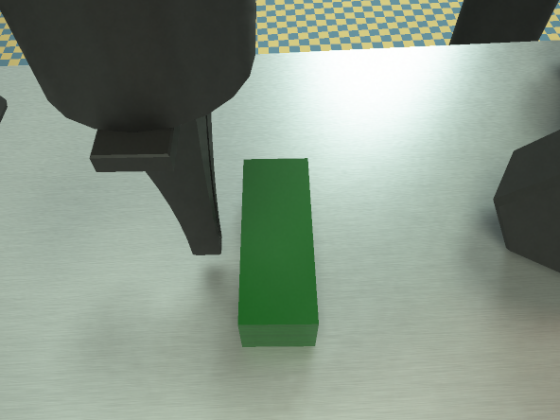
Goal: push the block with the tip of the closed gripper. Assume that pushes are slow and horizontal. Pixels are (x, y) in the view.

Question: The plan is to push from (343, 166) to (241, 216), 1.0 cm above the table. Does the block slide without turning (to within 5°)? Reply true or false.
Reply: false
